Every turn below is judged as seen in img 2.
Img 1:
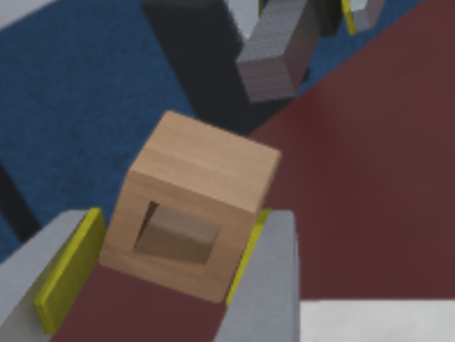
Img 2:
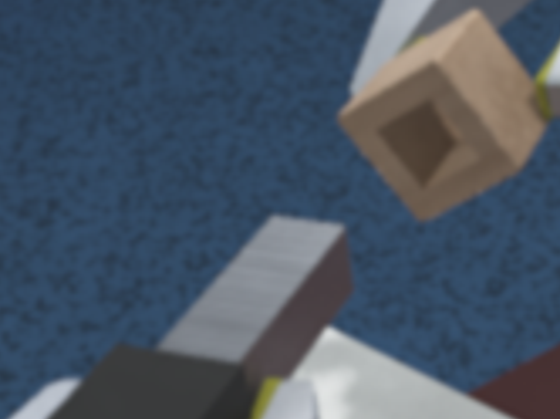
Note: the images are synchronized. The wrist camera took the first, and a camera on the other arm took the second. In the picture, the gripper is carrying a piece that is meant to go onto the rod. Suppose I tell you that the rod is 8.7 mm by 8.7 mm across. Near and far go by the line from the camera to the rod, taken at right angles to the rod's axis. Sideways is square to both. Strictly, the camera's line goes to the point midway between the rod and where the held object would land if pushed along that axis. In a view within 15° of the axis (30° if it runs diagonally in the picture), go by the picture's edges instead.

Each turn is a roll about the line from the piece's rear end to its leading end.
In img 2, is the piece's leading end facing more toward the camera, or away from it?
toward
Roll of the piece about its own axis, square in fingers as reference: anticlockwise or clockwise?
anticlockwise
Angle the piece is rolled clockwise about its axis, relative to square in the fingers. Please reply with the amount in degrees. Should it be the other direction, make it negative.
-25
